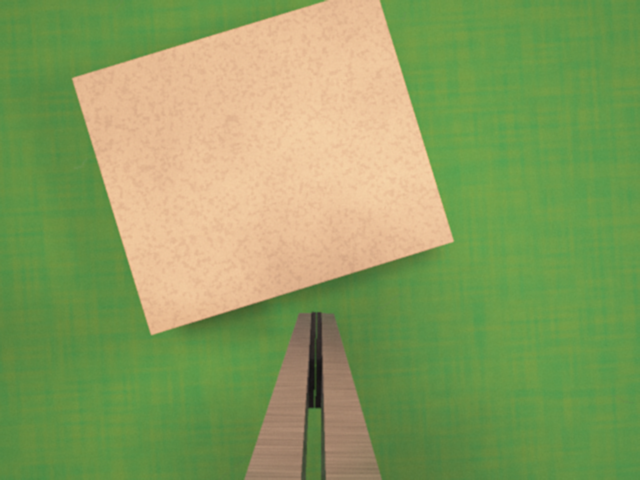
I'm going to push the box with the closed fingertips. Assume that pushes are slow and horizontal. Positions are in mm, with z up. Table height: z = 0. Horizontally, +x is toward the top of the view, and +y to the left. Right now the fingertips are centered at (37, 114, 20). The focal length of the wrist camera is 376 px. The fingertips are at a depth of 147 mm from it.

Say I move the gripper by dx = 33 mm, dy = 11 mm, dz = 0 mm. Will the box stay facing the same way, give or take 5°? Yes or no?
Yes

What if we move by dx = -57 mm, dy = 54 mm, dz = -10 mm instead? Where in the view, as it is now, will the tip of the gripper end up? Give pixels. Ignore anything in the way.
(186, 462)
